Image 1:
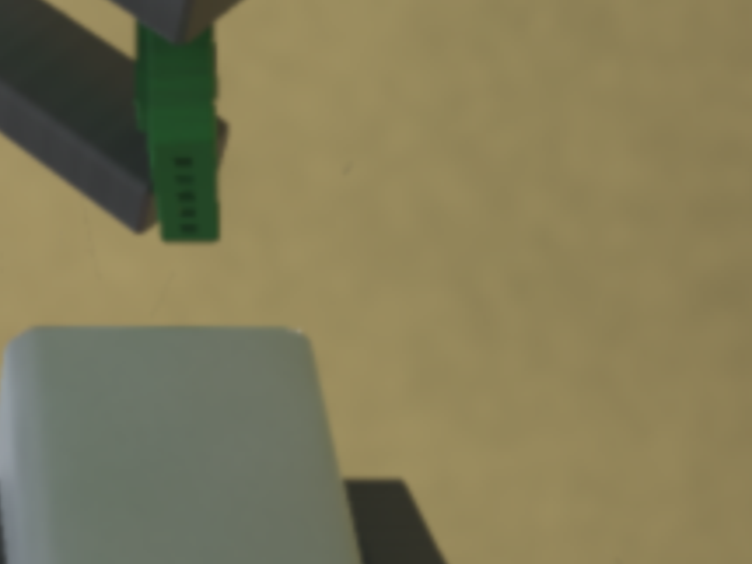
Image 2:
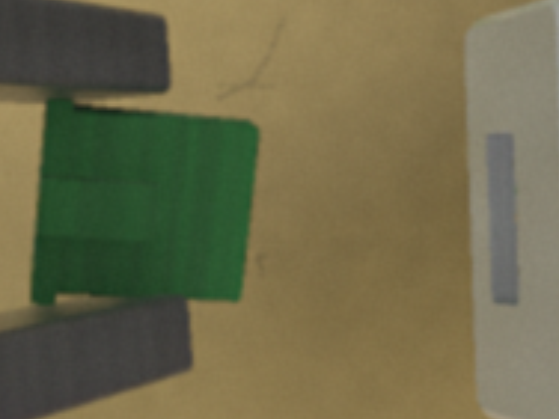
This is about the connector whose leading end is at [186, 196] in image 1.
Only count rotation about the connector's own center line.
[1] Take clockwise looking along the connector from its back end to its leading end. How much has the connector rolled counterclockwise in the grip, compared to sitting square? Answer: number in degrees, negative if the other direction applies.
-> -12

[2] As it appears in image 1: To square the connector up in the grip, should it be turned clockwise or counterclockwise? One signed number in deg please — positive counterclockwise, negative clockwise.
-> -12
